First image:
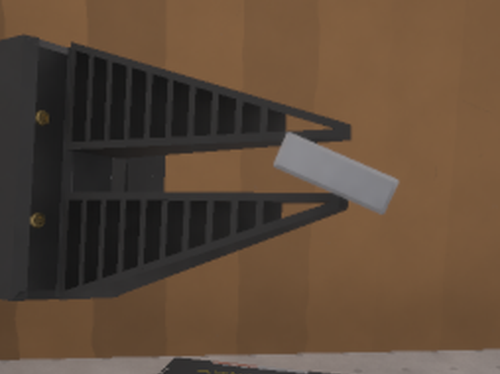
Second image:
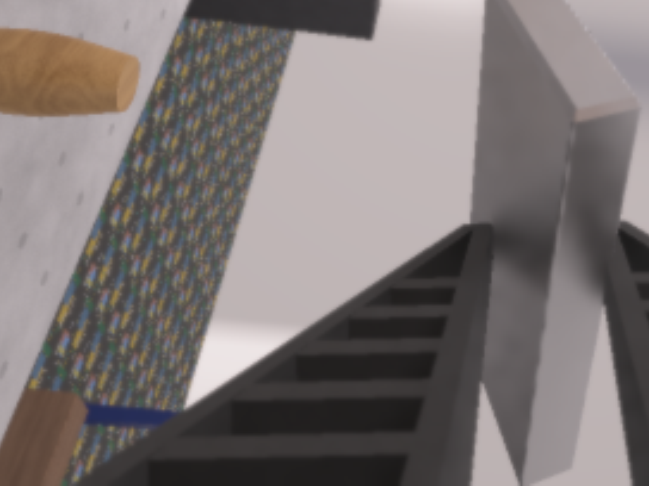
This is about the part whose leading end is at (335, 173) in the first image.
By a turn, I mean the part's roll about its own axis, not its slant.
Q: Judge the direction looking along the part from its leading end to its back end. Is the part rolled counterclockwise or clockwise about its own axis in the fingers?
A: Clockwise
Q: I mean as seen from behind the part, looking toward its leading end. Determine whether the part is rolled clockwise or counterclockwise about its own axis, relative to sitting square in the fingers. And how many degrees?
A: 22° counterclockwise
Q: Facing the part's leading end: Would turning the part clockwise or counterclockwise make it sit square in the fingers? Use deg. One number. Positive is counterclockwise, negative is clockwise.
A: +22
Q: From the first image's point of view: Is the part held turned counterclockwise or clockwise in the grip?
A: Clockwise
